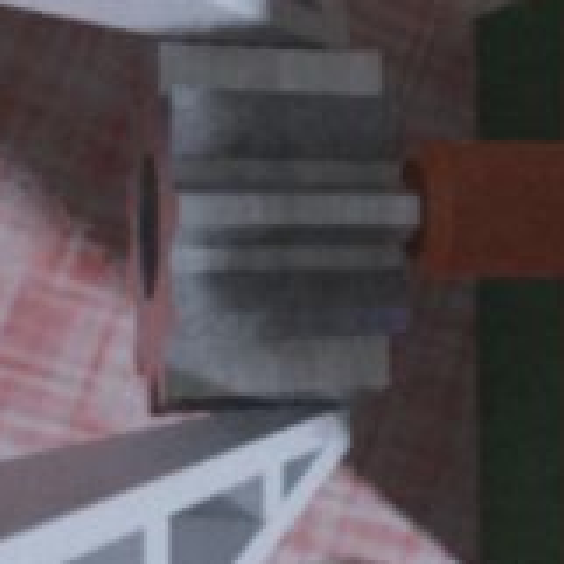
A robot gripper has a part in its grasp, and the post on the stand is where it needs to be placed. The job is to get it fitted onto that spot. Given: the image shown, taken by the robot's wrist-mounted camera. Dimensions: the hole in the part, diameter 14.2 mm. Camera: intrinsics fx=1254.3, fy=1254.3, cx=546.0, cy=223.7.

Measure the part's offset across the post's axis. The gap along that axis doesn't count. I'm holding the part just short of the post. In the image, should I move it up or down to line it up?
up
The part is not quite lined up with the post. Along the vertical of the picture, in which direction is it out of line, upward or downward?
Downward
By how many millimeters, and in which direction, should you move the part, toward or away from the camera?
13 mm toward the camera
